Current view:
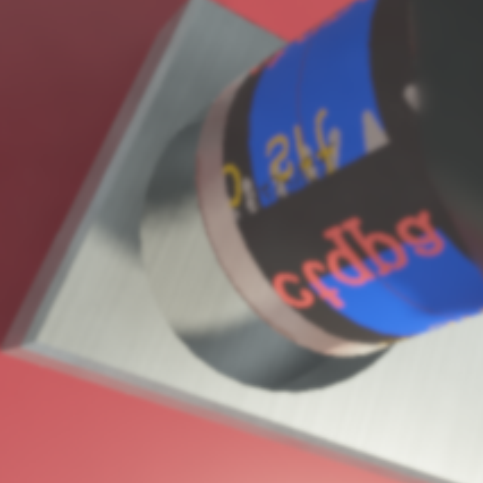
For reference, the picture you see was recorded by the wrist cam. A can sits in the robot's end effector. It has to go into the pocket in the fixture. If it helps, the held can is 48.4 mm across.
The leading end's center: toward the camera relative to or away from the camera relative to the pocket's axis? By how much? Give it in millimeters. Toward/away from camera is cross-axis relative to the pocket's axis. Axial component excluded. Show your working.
Leading end at (320, 206), pocket at (301, 230)
Gap along the axis ≈ 20.1 mm
Pushed straight in, it lands at (272, 224)
Its miss has a component of 24.6 px toward the camera
Scale that way ≈ 5.18 px/mm
Offset = 24.6 / 5.18 = 4.7 mm
So: 4.7 mm toward
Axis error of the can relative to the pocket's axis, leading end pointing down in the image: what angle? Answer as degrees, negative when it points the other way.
4
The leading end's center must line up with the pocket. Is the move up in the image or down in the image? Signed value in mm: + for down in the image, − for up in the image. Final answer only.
2.9
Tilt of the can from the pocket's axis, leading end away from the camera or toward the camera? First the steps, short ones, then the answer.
If it were straight, the can would be seen about 26° from end-on
It's seen about 46° from end-on
Its tail end leans 46 - 26 = 20° away from the camera, so its leading end points toward the camera
So: Toward
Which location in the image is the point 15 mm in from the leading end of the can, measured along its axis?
(384, 174)
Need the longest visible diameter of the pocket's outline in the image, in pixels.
311
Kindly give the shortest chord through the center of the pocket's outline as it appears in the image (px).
289
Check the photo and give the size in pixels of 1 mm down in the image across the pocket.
5.5
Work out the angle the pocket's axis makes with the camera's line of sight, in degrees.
25
